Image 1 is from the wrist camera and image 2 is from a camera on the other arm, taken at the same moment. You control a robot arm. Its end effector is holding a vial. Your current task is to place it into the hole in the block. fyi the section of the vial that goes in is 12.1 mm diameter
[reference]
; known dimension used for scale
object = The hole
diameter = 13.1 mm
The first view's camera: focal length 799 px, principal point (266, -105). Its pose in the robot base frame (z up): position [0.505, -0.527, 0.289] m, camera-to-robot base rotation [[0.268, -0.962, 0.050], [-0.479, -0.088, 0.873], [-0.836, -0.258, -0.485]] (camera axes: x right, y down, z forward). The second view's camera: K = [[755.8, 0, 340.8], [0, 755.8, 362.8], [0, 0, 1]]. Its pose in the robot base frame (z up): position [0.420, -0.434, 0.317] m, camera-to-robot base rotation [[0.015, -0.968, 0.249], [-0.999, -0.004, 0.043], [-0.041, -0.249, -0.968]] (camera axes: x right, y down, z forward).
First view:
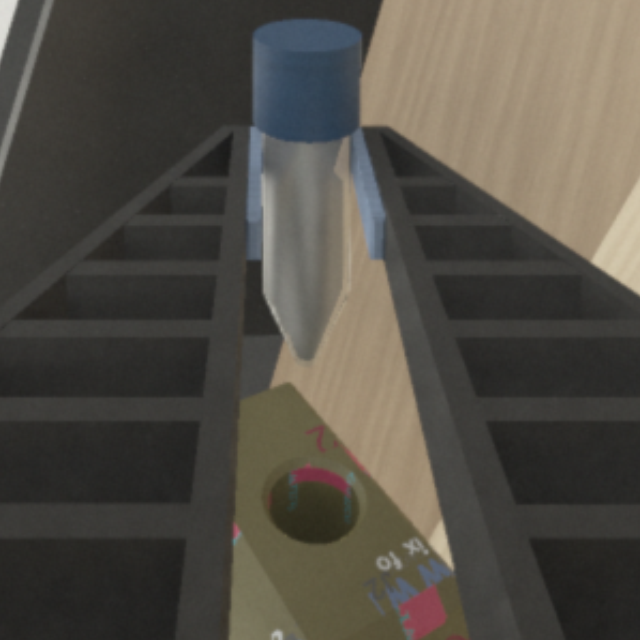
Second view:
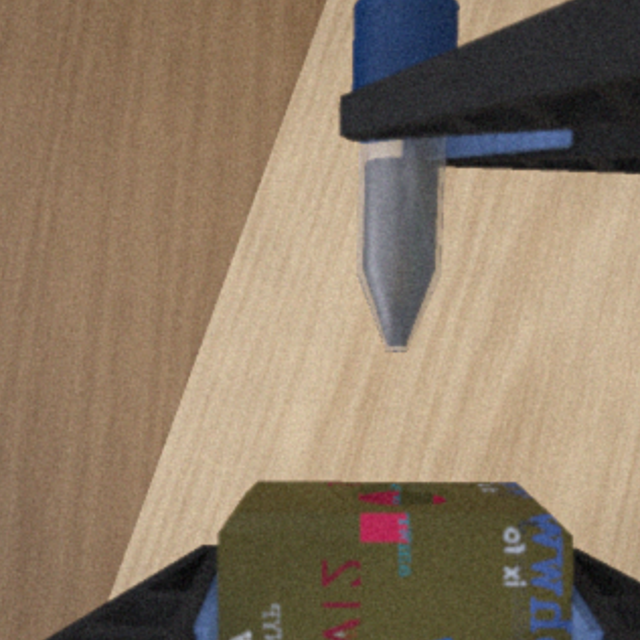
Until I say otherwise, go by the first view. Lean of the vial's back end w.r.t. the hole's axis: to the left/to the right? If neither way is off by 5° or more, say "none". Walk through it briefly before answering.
Tip at (305, 359)
30 mm back along its center line: (306, 157)
If it were straight, that would be at (310, 154)
The difference has a component of 3.8 px to the left
At about 7.29 px/mm, that's 3.8 / 7.29 = 0.5 mm
Its back end leans asin(0.5 / 30) = 1° that way, so its tip points to the right
Answer: none
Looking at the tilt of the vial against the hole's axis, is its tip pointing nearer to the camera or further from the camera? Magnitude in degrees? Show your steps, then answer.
If it were straight, the vial would be seen about 55° from end-on
It's seen about 53° from end-on
Its back end leans 55 - 53 = 2° nearer to the camera, so its tip points further from the camera
Answer: Further, 2°
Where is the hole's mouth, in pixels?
(314, 497)
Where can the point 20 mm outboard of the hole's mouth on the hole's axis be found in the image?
(317, 365)
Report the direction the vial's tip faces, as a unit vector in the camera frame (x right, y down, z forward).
[0.00, 0.99, 0.13]
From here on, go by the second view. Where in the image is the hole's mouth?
(402, 493)
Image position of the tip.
(396, 351)
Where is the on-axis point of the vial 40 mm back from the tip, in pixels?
(404, 63)
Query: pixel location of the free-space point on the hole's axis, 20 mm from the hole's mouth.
(402, 356)
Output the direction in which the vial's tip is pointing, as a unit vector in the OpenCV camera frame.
[-0.02, 1.00, 0.07]
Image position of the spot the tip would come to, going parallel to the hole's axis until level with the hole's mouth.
(395, 495)
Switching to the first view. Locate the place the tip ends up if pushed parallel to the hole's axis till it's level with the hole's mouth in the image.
(302, 496)
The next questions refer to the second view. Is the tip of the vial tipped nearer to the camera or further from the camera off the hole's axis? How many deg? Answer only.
Further, 2°
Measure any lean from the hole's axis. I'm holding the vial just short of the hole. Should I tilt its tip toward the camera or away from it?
Toward the camera.
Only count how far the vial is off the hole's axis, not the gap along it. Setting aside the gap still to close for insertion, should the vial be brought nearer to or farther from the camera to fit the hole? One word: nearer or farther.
farther
